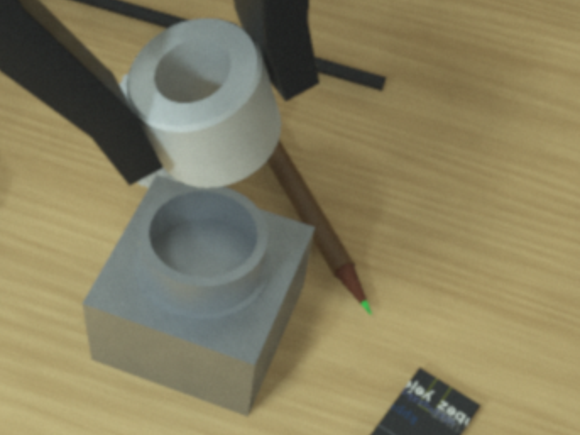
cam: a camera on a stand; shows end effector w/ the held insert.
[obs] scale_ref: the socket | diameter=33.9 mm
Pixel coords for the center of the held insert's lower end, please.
[217, 132]
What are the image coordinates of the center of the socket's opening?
[203, 233]
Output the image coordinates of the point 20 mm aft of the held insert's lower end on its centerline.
[196, 82]
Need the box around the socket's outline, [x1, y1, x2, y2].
[149, 191, 257, 277]
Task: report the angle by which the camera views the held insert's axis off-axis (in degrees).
39.6 deg
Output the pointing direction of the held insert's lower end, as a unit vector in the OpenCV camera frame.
[0.22, 0.40, 0.89]
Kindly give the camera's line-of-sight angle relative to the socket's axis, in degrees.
38.1 deg
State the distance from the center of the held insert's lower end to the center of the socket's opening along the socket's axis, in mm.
54.1 mm
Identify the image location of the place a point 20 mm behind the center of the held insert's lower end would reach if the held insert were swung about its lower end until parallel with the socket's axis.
[220, 73]
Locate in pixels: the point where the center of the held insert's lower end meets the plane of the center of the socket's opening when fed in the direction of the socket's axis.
[212, 258]
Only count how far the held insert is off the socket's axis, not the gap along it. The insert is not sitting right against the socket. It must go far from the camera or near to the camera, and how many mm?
Far from the camera, by 9.5 mm.
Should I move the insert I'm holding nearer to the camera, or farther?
I should move it farther.
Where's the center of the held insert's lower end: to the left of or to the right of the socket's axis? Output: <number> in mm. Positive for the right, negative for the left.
3.1
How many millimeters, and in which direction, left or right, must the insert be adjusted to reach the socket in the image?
3.1 mm, left
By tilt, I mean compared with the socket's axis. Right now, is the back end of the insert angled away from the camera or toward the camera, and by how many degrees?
Toward the camera, 7.2 degrees
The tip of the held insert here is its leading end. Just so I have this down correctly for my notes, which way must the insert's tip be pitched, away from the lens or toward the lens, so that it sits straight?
Toward
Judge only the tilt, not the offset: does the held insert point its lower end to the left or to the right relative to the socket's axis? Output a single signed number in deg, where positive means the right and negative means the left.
16.1
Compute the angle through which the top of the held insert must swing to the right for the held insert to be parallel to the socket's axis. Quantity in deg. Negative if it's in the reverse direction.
16.1
